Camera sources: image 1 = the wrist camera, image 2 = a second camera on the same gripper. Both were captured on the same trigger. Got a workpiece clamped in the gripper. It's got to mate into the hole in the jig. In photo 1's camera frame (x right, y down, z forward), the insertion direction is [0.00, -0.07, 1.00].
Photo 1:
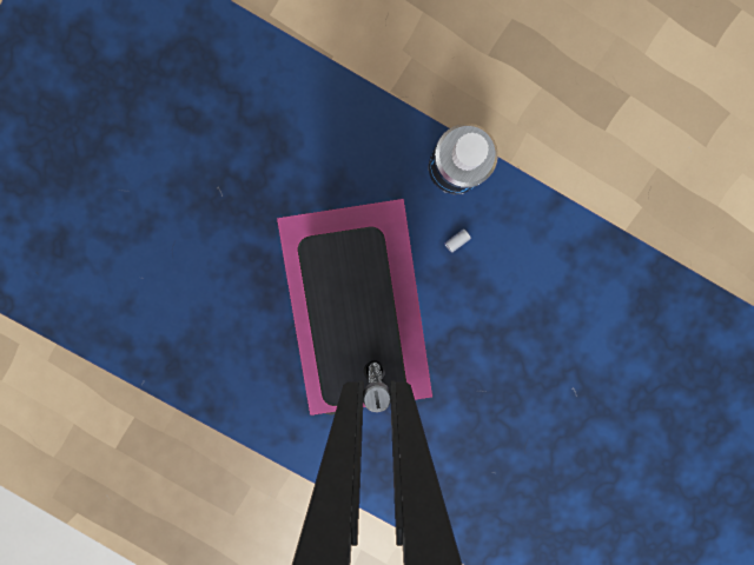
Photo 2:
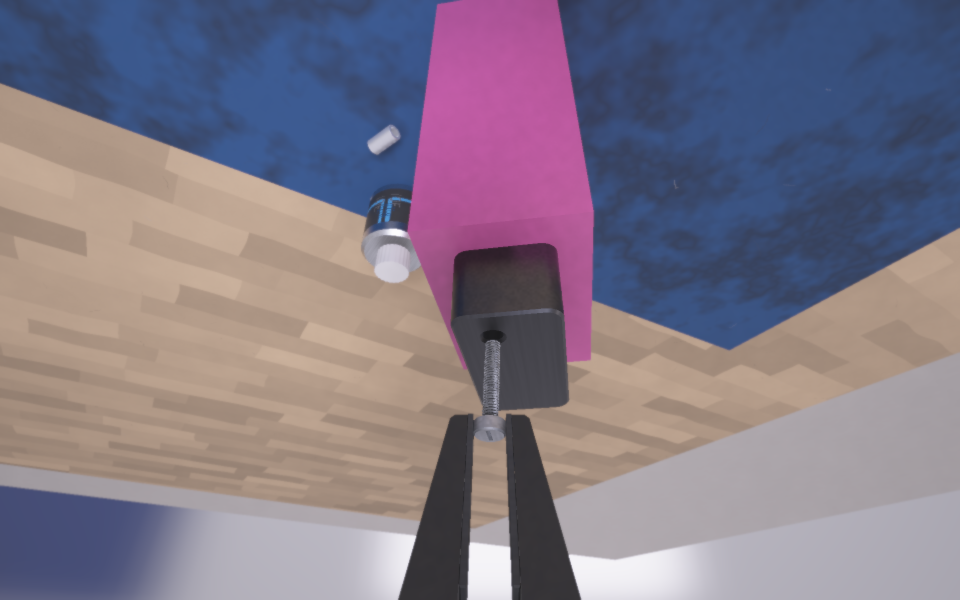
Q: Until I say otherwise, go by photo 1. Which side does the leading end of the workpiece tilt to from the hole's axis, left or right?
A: Left

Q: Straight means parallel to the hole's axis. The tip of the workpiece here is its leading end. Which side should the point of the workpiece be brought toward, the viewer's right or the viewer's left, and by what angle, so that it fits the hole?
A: The viewer's right, 2°

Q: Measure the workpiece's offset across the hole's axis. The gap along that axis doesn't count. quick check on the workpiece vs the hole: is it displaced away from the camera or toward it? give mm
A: toward the camera, 1.3 mm

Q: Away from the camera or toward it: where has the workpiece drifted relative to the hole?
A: Toward it

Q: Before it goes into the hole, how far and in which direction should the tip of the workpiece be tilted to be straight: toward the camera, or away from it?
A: 3° away from the camera

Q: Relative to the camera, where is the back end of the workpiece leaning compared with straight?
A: Away from the camera
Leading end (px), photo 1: (374, 368)
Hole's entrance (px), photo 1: (374, 371)
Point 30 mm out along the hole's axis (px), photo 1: (373, 403)
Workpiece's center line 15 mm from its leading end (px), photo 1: (375, 385)
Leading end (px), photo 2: (492, 343)
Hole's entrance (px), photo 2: (492, 337)
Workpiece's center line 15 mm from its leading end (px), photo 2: (491, 395)
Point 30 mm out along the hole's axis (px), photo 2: (493, 450)
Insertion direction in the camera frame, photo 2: [0.00, -0.81, 0.59]
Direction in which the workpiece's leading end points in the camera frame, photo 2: [0.04, -0.77, 0.64]
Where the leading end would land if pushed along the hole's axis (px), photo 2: (492, 340)
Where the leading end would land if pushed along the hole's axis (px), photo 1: (374, 367)
